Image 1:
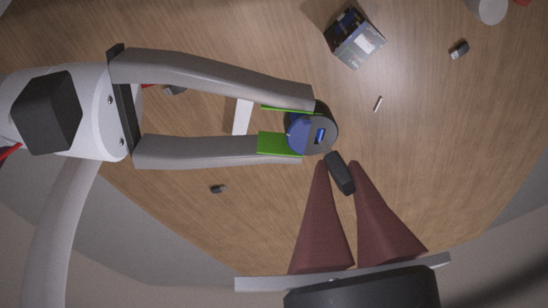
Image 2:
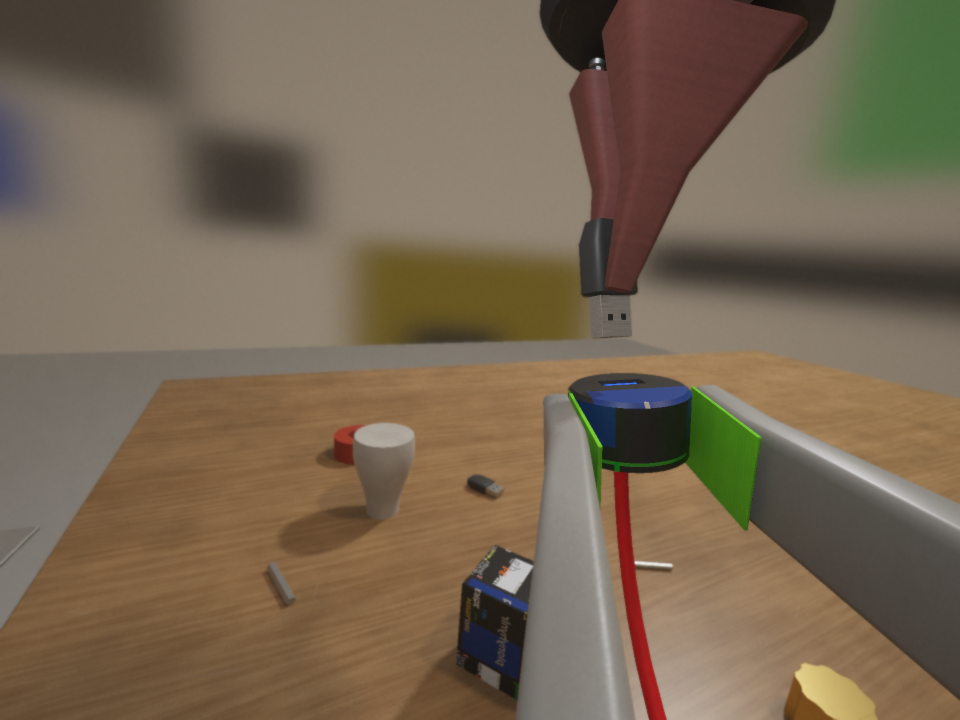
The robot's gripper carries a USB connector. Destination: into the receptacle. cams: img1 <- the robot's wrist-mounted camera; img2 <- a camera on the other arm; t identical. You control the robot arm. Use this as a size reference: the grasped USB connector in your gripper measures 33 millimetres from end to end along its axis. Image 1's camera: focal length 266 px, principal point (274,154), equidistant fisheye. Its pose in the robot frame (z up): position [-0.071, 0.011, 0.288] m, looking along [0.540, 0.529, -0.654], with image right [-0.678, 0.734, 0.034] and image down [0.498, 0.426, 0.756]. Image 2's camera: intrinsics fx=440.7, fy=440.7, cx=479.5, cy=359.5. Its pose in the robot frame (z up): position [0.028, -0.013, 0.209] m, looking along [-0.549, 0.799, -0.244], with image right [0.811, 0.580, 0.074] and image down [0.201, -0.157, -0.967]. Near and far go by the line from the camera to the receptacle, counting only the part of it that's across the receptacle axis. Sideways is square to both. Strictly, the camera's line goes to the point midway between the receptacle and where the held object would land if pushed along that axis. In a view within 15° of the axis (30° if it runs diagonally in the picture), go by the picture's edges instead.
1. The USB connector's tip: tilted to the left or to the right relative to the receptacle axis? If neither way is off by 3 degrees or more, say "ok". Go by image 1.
left

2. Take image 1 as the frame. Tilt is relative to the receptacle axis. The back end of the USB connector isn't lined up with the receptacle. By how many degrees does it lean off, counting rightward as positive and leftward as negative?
+9°

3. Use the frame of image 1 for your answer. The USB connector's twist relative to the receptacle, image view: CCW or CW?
CCW

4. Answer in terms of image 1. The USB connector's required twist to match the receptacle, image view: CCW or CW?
CW

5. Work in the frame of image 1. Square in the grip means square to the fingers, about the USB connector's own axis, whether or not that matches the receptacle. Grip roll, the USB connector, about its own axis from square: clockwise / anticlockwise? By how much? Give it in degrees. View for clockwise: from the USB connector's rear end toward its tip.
anticlockwise, 31 degrees

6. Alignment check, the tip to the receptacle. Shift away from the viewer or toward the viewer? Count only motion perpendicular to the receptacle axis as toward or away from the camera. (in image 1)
away

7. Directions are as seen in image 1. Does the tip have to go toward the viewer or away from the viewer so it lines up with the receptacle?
away

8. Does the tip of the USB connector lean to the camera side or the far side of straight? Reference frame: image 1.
It leans to the camera side, by 5°.
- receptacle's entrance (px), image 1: (319,136)
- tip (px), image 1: (324,146)
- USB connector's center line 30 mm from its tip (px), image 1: (347,184)
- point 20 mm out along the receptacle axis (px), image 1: (327,158)
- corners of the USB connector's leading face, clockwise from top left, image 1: (317,142), (324,138), (330,151), (323,154)
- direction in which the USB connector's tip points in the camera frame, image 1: [-0.27, -0.66, 0.70]
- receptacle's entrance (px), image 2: (621,382)
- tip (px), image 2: (611,337)
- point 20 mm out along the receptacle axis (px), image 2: (621,314)
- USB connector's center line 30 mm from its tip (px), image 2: (606,232)
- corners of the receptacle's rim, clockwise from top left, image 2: (597,381), (639,378), (646,383), (602,385)
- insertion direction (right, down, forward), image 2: [0.06, 0.98, 0.21]
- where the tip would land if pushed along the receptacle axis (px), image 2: (611,384)
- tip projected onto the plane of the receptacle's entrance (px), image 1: (318,132)

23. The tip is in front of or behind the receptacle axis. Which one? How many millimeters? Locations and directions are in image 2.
in front, 2.1 mm

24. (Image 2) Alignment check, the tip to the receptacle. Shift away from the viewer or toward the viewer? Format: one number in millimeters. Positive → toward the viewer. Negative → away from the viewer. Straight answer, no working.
-2.1
